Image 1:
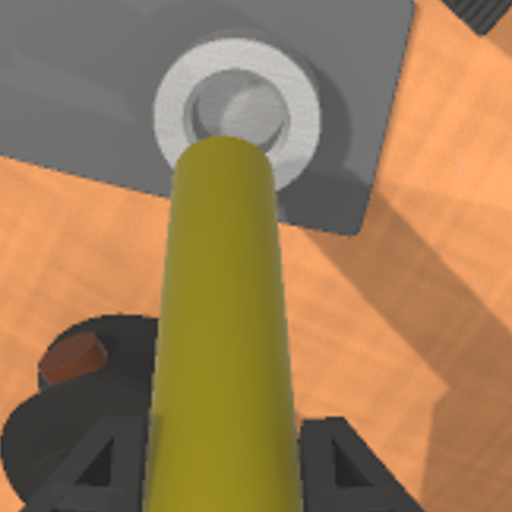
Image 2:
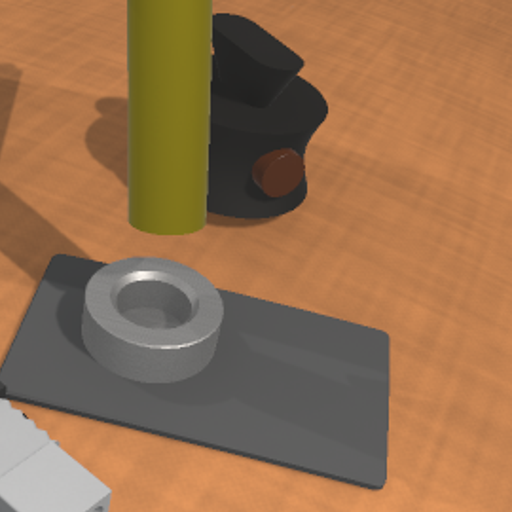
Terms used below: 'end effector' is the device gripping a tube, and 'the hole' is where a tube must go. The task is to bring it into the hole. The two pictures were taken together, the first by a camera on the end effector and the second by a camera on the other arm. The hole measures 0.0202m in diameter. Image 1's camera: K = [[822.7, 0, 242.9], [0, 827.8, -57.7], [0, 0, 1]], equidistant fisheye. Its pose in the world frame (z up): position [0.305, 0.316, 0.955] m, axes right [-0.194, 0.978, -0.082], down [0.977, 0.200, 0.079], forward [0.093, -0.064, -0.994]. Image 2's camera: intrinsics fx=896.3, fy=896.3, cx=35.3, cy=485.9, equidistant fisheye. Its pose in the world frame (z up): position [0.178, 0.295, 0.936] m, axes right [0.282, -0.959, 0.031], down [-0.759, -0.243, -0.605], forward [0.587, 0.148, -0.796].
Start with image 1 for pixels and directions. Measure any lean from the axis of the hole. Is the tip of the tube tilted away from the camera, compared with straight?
No
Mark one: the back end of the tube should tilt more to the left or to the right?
left
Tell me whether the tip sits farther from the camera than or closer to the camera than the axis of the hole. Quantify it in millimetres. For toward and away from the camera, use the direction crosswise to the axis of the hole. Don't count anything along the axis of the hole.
Farther, 4.8 mm
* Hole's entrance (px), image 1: [236, 121]
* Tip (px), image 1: [223, 178]
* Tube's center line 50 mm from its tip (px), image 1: [222, 371]
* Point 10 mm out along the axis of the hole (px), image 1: [231, 135]
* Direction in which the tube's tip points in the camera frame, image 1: [-0.02, -0.31, 0.95]
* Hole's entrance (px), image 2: [154, 298]
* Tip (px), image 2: [167, 220]
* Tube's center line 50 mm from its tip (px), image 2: [169, 24]
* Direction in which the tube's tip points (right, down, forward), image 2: [0.05, 0.78, 0.62]
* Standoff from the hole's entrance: 22.2 mm
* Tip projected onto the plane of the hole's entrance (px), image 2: [156, 287]
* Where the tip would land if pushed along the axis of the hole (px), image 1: [234, 142]
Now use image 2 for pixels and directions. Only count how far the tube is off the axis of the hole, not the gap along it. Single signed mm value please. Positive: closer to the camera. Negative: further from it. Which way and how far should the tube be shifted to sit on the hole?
4.8
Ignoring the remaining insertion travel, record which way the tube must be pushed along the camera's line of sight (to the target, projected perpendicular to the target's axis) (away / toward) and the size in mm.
Toward, 4.8 mm
